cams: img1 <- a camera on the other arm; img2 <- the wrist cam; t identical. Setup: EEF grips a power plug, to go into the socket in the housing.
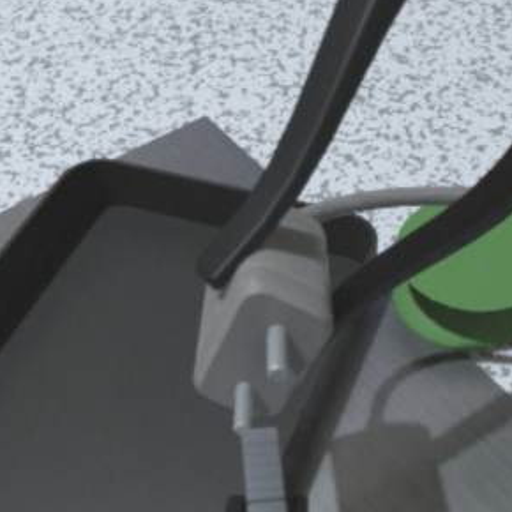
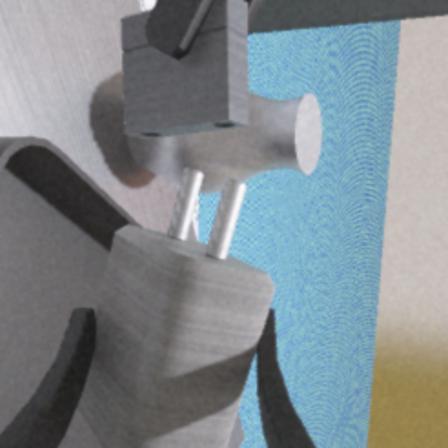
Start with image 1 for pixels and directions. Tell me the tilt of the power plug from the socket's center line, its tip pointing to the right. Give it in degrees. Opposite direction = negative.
-5

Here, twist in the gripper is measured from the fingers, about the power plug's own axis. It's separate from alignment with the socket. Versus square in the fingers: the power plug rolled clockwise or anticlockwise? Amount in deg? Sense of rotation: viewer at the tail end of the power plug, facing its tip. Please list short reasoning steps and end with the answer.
Across its tip, its midline runs from [250, 400] to [267, 407]
Square in the fingers, that would run from [253, 398] to [264, 409]
So it's rolled about 31° clockwise
Final answer: clockwise, 31 deg

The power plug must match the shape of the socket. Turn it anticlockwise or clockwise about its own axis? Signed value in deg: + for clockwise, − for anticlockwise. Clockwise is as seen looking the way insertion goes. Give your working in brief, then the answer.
Across its tip, its midline runs from [250, 400] to [267, 407]
Matched to the socket, that would run from [249, 404] to [268, 403]
So it's rolled about 27° anticlockwise
Final answer: 27

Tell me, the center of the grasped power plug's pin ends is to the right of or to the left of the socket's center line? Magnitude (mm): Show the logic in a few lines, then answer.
Tip at [259, 403], socket at [261, 456]
Gap along the axis ≈ 9.7 mm
Pushed straight in, it lands at [262, 441]
Its miss has a component of 2.3 px to the right
Scale that way ≈ 4.39 px/mm
Offset = 2.3 / 4.39 = 0.5 mm
Final answer: right, 0.5 mm

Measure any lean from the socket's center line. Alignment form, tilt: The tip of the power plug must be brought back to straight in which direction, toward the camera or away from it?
The tip must be brought back 17° away from the camera.

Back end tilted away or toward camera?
away

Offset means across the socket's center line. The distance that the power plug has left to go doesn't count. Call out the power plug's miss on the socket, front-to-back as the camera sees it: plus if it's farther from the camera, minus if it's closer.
-7.6 mm

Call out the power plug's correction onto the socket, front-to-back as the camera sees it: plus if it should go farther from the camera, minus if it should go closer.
+7.6 mm
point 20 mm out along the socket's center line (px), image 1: [254, 384]
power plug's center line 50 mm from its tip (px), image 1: [263, 283]
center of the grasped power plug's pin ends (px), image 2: [214, 174]
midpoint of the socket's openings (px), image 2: [184, 130]
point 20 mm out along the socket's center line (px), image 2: [187, 226]
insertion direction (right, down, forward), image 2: [-0.01, -0.99, -0.14]
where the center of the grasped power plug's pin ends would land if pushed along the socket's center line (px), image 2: [213, 125]

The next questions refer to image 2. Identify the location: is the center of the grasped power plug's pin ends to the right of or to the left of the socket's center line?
right

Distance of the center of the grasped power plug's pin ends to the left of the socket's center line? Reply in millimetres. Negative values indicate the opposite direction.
-5.9
